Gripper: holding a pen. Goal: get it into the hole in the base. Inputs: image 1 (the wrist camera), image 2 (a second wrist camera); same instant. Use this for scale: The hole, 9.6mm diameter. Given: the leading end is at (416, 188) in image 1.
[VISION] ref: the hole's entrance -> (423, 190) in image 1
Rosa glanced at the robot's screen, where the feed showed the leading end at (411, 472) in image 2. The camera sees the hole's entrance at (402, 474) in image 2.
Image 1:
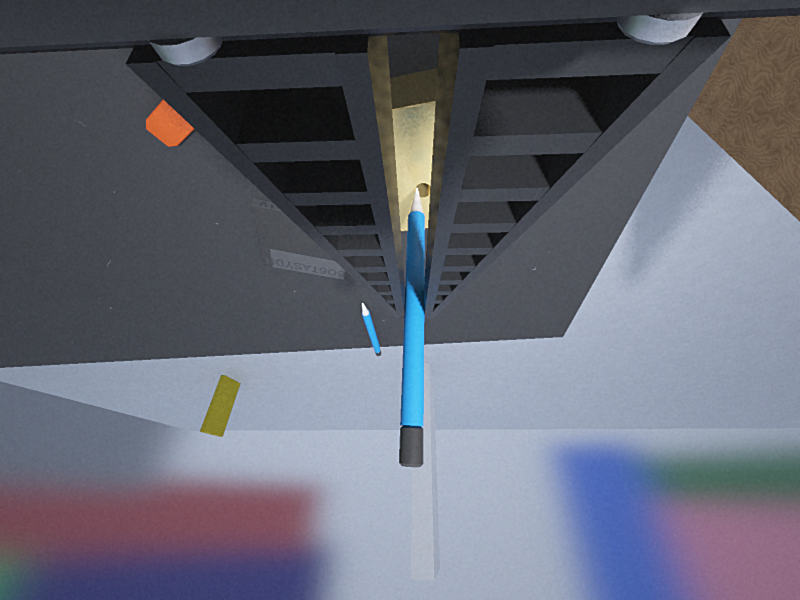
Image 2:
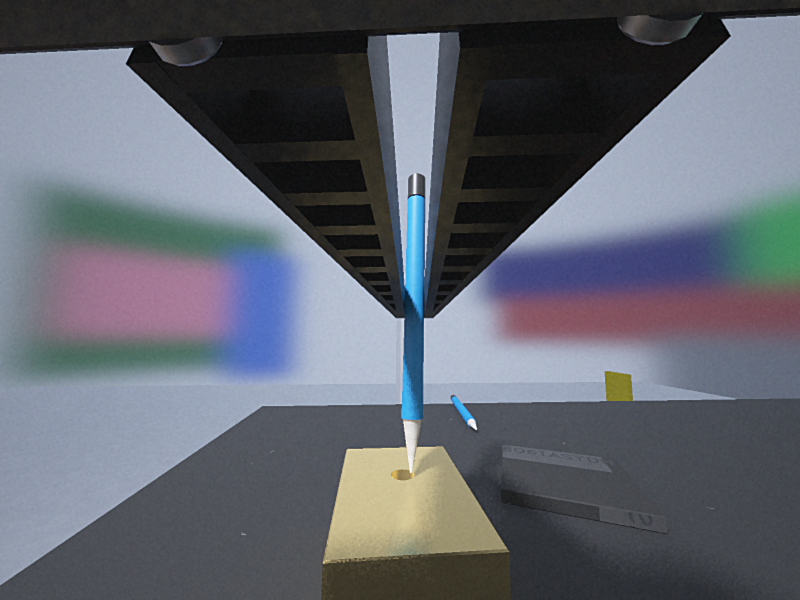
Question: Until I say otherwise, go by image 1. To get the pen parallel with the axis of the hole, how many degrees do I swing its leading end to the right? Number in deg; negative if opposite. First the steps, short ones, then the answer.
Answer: Leading end at (416, 188)
50 mm back along its center line: (415, 264)
If it were straight, that would be at (416, 255)
The difference has a component of 1.9 px to the left
At about 2.11 px/mm, that's 1.9 / 2.11 = 0.9 mm
Its rear end leans asin(0.9 / 50) = 1° that way, so its leading end points to the right
Answer: -1
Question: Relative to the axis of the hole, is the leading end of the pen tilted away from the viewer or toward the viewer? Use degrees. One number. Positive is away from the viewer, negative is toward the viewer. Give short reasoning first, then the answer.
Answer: If it were straight, the pen would be seen about 35° from end-on
It's seen about 44° from end-on
Its rear end leans 44 - 35 = 9° away from the viewer, so its leading end points toward the viewer
Answer: -9
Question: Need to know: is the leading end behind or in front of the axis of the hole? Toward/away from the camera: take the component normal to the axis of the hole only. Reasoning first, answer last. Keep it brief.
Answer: Image 1: leading end at (416, 188), hole at (423, 190)
Image 2: leading end at (411, 472), hole at (402, 474)
Let g be the gap along the axis, d the offset away from image 1's camera, and s the offset to the right in image 1
s ≈ -3.5 mm
In image 1 it looks -1.1 mm out along the axis: 0.58 g + 0.81 d + 0.01 s = -1.1
In image 2 it looks 0.9 mm out along the axis: 0.91 g + 0.41 d + 0.01 s = 0.9
Solving: g = 2.4 mm, d = -3.0 mm
Answer: In front
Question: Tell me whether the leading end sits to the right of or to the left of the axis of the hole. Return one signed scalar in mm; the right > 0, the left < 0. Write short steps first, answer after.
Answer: Leading end at (416, 188), hole at (423, 190)
Gap along the axis ≈ 2.3 mm
Pushed straight in, it lands at (416, 186)
Its miss has a component of 6.1 px to the left
Scale that way ≈ 1.77 px/mm
Offset = 6.1 / 1.77 = 3.4 mm
Answer: -3.4
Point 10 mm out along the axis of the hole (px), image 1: (423, 201)
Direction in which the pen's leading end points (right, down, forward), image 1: [0.04, -0.90, 0.43]
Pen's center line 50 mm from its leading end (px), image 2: (413, 345)
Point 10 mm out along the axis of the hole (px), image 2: (402, 448)
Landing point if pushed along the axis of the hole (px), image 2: (411, 478)
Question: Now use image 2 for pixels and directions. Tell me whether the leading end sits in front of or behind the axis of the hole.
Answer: In front
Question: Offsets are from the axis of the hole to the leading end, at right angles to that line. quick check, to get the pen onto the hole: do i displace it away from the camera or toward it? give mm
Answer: away from the camera, 2.9 mm
